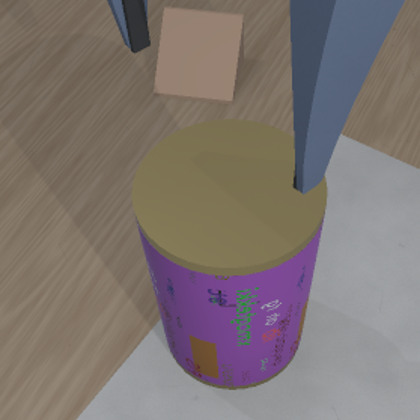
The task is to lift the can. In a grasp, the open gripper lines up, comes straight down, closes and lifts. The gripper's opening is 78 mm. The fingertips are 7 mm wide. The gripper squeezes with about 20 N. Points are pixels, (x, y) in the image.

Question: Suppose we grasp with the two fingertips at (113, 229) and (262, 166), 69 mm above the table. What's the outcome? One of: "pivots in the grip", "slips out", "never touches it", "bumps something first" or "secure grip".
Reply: slips out
